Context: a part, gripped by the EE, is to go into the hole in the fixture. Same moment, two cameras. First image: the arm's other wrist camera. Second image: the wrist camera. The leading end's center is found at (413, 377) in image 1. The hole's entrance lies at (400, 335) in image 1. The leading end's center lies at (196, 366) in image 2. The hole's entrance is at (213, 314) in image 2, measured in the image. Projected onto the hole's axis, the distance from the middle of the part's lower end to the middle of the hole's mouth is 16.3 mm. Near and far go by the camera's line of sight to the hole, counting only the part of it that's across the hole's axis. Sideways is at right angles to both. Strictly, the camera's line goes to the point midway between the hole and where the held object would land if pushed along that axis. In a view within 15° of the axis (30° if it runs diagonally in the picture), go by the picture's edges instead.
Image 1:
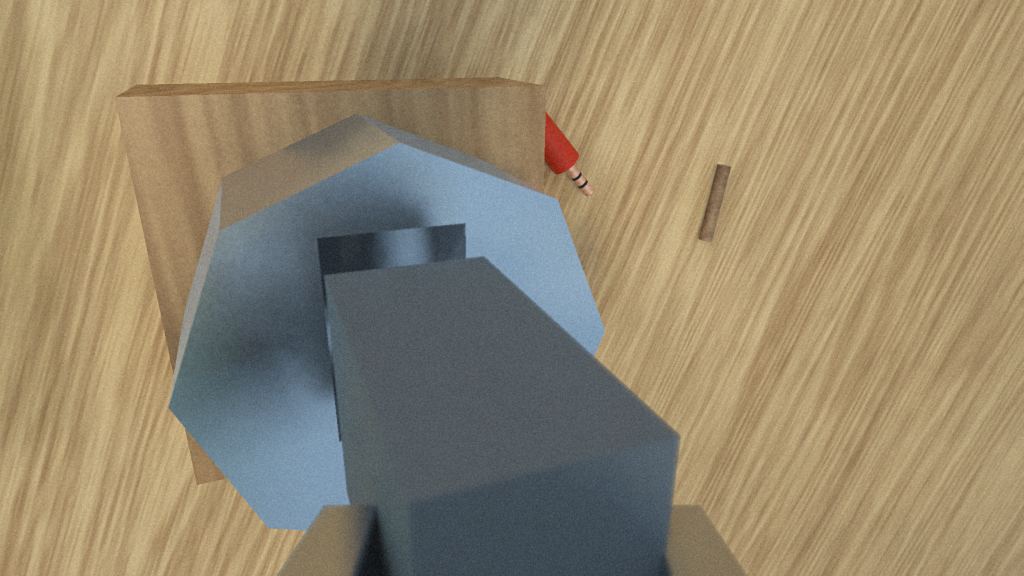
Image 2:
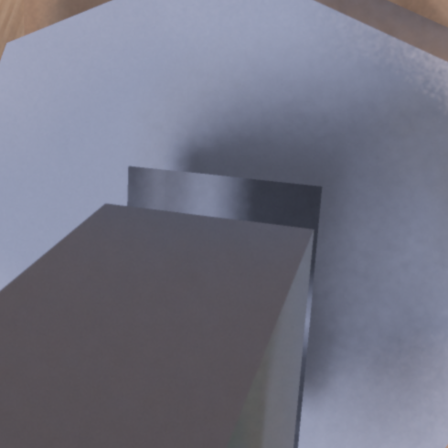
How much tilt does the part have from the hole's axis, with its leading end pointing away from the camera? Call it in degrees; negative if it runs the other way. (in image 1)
0

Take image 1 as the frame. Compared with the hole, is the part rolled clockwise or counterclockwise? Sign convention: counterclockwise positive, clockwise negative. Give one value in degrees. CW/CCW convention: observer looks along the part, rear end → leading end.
0

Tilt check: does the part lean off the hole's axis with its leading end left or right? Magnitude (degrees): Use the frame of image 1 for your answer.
0 deg
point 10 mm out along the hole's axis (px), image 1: (413, 358)
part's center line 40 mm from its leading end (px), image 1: (499, 543)
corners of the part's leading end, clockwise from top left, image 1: (324, 275), (483, 256), (485, 459), (347, 492)
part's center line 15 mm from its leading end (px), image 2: (163, 426)
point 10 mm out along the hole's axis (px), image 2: (196, 344)
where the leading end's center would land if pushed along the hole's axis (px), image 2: (224, 315)
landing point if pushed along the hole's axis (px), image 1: (392, 337)

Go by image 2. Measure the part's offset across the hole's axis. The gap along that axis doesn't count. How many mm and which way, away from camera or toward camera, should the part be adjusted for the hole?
0.8 mm away from the camera.

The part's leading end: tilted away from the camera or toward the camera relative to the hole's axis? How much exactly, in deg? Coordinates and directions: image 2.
0 deg

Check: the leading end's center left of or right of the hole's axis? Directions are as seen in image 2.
right
